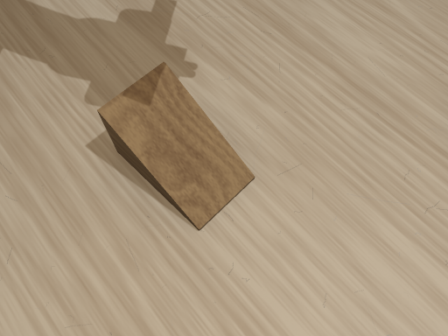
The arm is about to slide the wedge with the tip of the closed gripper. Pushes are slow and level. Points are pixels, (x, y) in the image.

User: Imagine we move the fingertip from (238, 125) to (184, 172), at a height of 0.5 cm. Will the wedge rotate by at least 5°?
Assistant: Yes.
